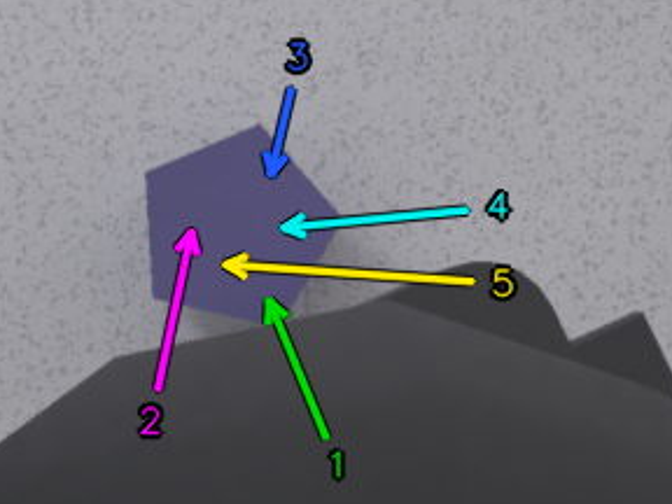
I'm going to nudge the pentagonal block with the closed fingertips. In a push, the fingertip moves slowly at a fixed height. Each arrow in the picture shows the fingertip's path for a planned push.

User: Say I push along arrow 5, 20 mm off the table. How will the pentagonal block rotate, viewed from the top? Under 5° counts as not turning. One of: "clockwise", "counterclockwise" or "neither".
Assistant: clockwise
